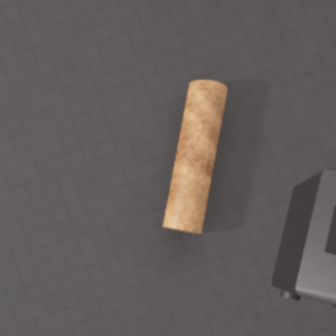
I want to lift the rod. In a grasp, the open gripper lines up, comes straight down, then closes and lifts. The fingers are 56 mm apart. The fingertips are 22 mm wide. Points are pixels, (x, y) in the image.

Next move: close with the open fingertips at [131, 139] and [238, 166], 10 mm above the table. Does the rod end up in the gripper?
Yes
